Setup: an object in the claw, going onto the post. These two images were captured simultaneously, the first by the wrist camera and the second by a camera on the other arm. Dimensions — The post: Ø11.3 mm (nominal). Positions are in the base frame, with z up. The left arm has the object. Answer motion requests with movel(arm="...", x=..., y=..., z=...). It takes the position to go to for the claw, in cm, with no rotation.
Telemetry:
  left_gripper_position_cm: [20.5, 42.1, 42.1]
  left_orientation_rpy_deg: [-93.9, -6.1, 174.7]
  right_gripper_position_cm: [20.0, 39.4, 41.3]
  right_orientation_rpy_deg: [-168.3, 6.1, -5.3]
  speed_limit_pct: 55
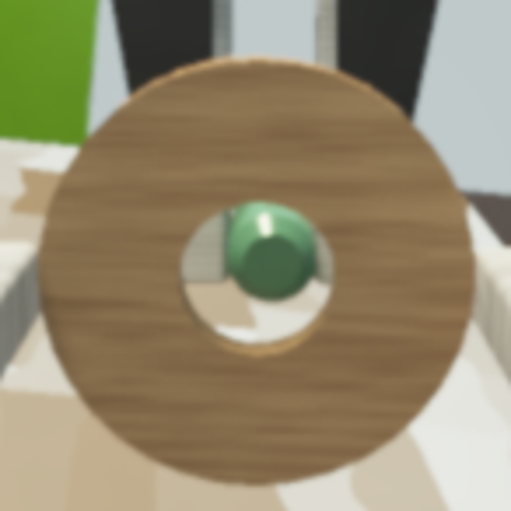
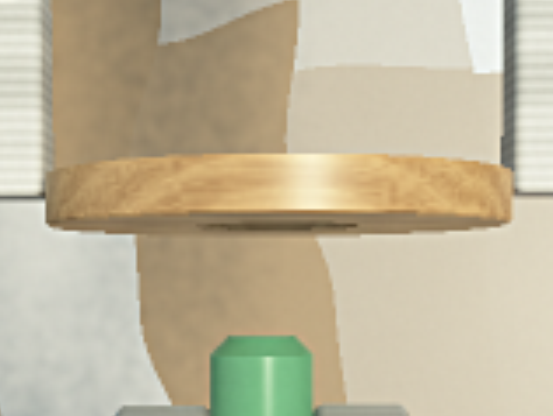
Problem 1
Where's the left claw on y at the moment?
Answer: 42.1
